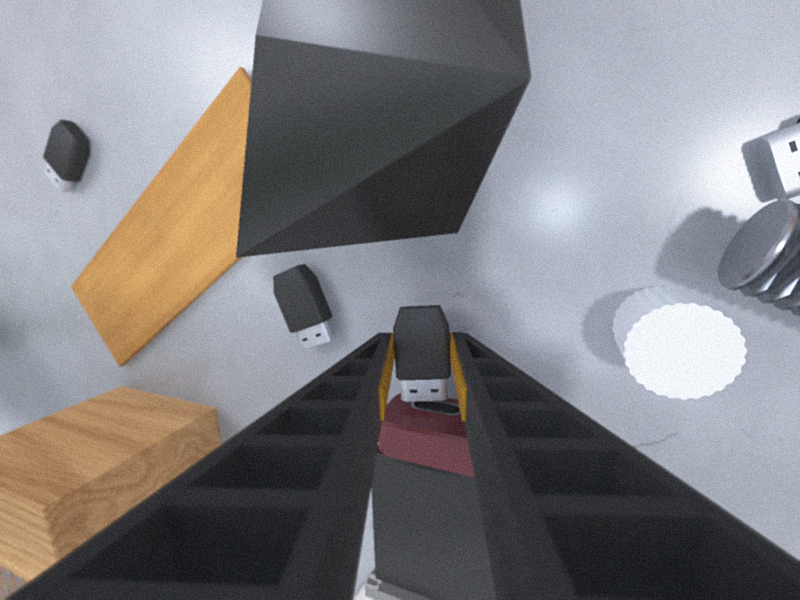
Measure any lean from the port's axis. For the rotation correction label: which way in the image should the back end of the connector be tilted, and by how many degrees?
Right, 2°

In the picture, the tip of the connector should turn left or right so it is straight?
left

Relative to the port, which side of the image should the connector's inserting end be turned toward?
Left

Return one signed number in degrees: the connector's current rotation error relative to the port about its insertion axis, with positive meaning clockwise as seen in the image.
-19

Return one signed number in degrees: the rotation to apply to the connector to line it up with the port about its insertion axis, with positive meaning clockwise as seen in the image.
19

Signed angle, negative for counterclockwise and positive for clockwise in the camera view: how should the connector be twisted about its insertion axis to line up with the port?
19°

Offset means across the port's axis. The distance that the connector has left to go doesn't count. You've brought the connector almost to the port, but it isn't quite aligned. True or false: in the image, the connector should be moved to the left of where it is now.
False

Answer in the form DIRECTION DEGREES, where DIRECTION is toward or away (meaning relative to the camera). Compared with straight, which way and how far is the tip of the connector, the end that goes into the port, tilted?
toward 6
